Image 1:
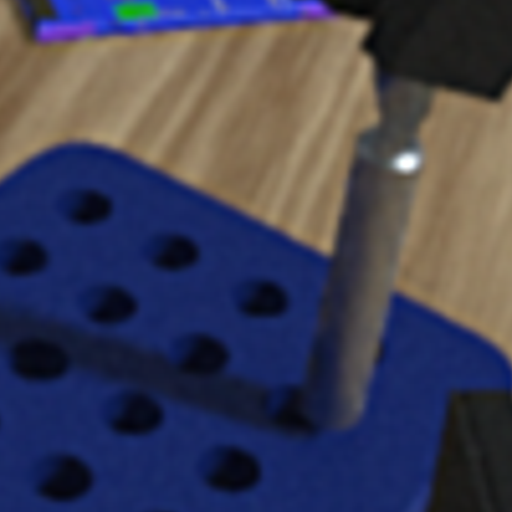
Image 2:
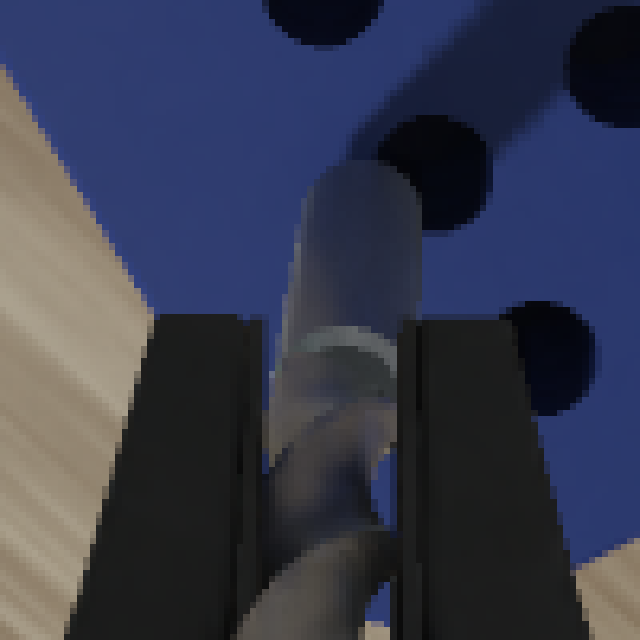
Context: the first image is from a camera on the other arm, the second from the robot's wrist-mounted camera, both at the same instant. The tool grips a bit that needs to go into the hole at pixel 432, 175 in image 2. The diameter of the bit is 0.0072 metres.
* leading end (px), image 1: (328, 411)
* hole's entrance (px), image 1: (293, 406)
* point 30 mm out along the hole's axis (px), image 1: (332, 197)
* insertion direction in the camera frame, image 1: [-0.01, 0.72, 0.70]
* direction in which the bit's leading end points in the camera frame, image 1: [-0.02, 0.70, 0.71]
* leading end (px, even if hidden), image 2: (362, 215)
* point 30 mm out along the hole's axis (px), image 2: (448, 302)
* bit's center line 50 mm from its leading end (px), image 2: (336, 479)
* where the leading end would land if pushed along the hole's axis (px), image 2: (361, 206)
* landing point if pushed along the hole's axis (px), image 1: (325, 426)
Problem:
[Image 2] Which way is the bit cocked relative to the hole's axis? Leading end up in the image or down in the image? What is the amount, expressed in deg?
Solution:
0°
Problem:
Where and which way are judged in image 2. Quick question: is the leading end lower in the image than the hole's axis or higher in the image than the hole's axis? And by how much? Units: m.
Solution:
lower, 0.002 m
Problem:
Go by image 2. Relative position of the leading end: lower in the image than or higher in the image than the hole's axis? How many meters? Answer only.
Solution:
lower, 0.002 m
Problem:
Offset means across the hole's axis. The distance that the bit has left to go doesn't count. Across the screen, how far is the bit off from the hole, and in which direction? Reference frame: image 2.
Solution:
4 mm to the left
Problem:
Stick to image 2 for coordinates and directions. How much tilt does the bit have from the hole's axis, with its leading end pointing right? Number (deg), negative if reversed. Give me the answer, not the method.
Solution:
2
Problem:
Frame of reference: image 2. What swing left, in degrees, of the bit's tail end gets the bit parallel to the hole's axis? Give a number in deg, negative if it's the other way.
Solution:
-2
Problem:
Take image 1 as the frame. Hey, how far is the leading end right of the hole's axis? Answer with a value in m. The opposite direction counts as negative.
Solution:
0.004
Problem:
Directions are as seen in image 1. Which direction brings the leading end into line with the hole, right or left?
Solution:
left
